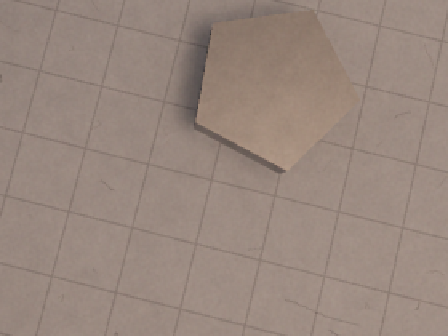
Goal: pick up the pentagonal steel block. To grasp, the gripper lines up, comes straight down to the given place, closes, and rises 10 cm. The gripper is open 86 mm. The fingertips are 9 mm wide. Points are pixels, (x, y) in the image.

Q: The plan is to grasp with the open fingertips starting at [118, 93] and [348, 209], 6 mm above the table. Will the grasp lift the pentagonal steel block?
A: Yes
